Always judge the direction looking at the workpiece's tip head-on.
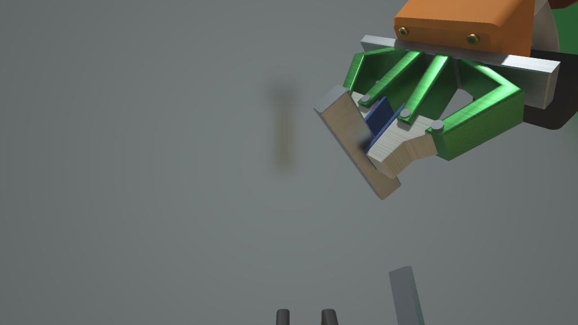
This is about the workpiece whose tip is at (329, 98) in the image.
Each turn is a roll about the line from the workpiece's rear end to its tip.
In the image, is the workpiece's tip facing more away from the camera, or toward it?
Toward
